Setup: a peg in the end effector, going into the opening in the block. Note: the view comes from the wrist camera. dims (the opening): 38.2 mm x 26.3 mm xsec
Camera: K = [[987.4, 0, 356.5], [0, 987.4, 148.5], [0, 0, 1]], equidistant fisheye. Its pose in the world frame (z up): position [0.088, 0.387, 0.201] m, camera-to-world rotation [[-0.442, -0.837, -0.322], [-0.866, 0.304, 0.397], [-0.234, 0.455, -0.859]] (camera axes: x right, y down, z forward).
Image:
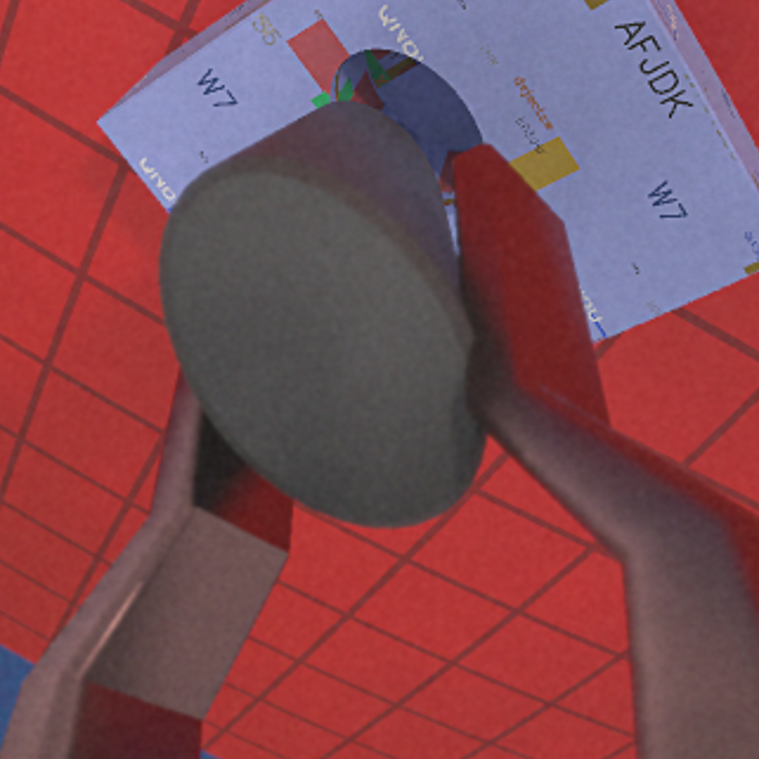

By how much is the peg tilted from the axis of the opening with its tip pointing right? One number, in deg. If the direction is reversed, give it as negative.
-1
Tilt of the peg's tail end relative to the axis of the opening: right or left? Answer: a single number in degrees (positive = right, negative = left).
1
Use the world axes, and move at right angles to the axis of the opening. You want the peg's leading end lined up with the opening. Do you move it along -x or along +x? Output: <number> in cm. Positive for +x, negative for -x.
0.1
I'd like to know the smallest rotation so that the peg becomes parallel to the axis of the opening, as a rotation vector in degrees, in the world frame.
[-19, -16, 0]
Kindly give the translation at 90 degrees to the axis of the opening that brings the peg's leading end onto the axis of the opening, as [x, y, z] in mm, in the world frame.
[1.1, -4.6, 0.0]
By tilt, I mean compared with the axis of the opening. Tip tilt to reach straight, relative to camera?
25° toward the camera.
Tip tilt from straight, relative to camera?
25° away from the camera.
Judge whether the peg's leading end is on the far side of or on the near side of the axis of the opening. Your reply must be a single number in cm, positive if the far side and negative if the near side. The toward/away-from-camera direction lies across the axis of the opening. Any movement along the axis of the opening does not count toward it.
0.4
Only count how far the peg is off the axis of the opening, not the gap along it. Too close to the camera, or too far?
Too far.
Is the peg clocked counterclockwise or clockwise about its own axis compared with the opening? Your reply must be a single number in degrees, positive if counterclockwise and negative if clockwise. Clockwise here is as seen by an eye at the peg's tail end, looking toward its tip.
0
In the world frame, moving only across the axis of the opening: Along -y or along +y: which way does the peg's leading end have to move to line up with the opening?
-y
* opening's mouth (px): [408, 134]
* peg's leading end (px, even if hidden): [371, 187]
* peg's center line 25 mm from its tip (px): [365, 207]
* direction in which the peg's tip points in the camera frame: [0.05, -0.09, 0.99]
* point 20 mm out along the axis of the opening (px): [386, 185]
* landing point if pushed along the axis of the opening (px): [390, 147]
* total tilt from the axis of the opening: 25 deg
